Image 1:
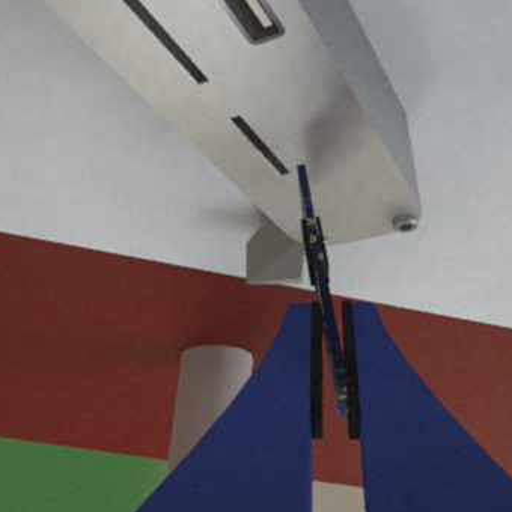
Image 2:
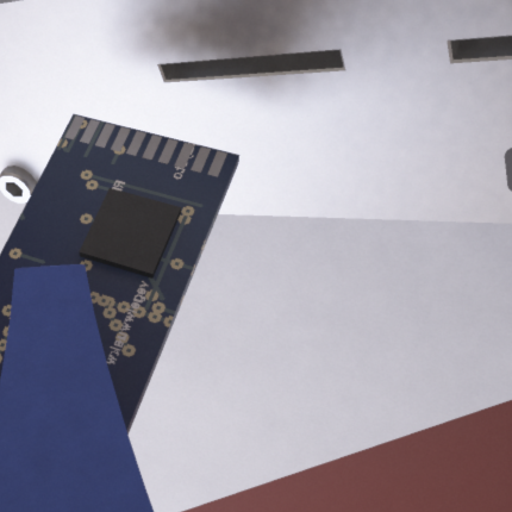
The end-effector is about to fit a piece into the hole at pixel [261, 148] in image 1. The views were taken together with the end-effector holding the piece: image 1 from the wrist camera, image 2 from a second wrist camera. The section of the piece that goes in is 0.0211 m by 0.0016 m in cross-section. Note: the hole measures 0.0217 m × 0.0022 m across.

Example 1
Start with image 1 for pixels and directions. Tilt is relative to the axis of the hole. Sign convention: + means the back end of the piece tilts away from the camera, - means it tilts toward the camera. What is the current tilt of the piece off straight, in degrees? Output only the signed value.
-4

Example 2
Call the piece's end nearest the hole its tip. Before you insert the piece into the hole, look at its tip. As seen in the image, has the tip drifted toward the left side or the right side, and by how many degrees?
The left side, 8 degrees

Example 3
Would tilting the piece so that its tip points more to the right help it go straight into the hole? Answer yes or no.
yes

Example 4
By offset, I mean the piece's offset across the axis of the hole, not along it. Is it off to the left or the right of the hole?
right

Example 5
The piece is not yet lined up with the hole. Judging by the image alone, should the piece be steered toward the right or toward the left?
Toward the left

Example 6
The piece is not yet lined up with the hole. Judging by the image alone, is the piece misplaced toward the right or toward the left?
Toward the right

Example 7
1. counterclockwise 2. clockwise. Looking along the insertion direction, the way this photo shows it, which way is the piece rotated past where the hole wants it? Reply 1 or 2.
2

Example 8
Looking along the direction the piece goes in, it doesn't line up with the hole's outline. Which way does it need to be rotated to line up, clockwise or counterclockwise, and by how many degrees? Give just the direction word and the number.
counterclockwise 22

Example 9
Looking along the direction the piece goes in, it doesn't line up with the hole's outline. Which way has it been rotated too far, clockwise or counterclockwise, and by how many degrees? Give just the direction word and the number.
clockwise 22

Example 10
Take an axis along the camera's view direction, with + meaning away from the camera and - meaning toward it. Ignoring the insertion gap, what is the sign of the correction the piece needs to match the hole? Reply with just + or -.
-

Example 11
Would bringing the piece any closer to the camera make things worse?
No

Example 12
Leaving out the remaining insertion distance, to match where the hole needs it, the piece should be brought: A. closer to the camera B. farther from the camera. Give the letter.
A
